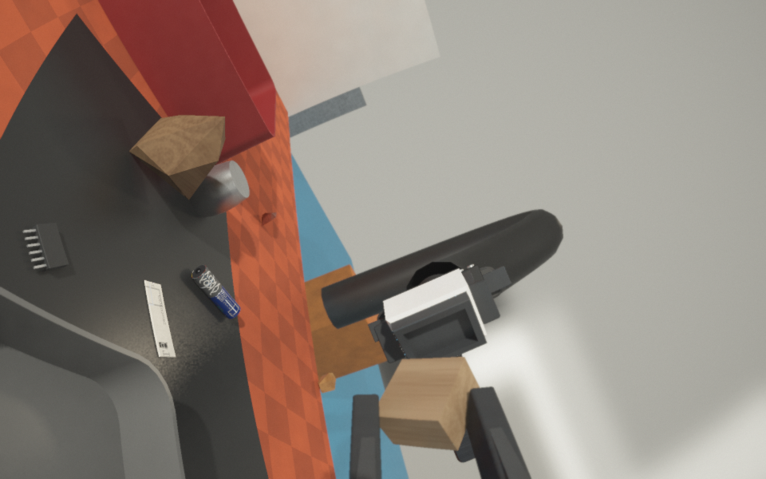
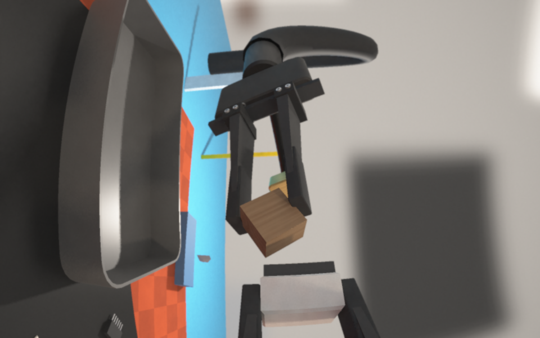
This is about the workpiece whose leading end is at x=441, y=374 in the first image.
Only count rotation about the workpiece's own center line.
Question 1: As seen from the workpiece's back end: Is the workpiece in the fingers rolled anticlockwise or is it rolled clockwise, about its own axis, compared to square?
Anticlockwise
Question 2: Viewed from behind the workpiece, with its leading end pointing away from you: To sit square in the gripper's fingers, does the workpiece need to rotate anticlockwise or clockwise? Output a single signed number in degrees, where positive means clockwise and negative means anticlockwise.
28.7
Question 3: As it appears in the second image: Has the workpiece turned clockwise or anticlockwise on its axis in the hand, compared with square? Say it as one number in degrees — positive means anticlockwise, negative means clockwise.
-28.7
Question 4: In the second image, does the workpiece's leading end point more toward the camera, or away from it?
Toward
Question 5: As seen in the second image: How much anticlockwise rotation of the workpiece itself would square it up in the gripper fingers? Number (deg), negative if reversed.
28.7
